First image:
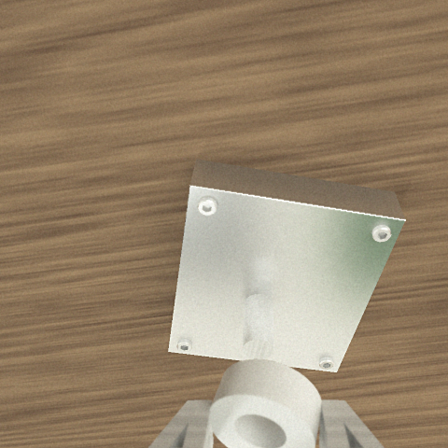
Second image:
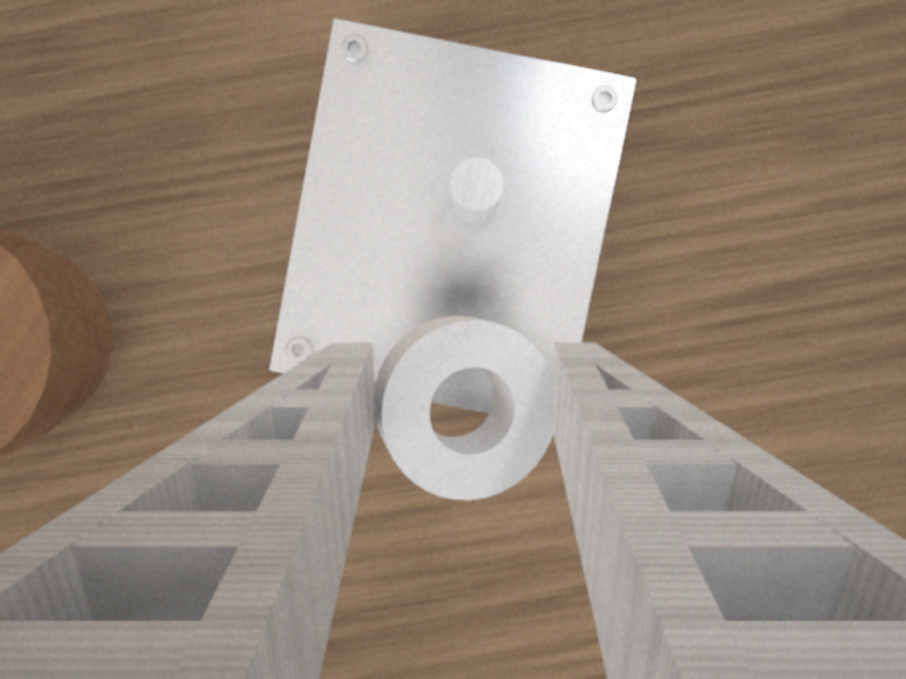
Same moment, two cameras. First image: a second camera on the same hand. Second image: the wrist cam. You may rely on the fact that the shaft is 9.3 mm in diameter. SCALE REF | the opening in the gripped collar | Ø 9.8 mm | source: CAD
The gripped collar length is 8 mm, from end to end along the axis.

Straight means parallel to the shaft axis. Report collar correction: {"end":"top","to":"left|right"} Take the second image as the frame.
{"end":"top","to":"left"}
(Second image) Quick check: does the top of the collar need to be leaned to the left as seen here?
Yes.
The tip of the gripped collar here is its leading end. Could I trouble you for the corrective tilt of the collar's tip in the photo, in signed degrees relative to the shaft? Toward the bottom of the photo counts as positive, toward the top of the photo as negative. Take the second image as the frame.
+2.8°
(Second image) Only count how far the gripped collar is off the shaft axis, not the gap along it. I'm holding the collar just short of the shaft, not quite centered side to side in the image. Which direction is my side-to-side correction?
Rightward.
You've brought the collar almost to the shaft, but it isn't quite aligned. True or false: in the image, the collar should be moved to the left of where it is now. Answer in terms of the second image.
False
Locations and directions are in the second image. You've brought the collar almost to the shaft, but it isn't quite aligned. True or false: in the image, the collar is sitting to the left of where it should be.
True
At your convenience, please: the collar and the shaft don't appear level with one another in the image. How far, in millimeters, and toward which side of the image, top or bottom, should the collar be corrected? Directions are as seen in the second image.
Toward the top, 32.6 mm
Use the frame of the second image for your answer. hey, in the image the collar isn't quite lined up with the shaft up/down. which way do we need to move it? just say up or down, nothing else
up
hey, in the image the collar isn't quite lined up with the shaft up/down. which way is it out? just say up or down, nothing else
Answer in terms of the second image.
down
